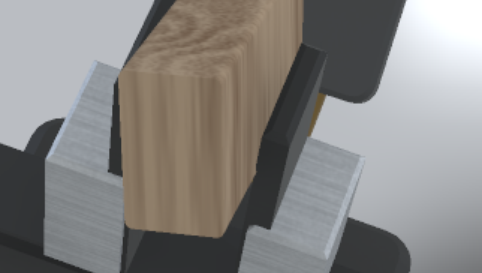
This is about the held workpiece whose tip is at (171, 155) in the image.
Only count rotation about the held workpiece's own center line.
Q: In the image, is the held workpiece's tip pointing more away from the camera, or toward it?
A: toward
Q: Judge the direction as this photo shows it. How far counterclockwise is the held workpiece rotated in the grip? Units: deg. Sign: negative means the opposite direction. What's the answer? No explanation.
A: +15.4
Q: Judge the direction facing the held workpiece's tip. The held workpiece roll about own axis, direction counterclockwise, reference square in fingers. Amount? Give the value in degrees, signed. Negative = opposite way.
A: +15.4
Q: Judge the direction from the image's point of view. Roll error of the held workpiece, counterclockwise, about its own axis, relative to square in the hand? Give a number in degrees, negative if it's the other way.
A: +15.4
